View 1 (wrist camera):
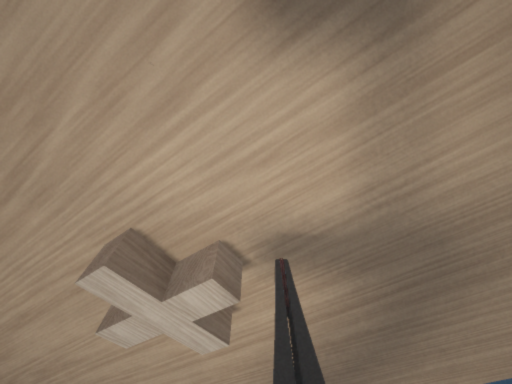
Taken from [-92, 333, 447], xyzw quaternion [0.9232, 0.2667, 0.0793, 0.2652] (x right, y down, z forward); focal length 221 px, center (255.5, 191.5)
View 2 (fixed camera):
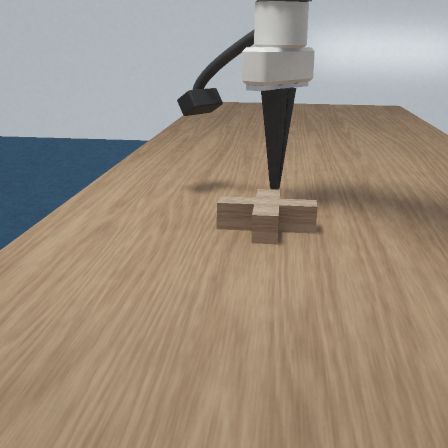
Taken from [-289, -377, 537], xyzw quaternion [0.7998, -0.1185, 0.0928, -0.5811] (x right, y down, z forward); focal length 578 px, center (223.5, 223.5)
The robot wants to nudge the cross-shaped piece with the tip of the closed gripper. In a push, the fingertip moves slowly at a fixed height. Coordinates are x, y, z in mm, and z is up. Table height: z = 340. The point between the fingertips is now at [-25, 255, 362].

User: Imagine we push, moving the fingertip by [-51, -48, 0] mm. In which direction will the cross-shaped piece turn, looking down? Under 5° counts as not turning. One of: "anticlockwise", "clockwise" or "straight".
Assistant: anticlockwise

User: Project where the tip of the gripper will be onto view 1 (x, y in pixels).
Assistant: [165, 278]

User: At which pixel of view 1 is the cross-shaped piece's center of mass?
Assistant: [170, 297]

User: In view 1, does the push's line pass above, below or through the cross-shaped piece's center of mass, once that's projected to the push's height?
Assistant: Above it

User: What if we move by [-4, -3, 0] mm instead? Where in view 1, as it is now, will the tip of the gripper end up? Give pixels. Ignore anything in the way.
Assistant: [273, 263]

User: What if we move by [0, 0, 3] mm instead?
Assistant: [281, 267]
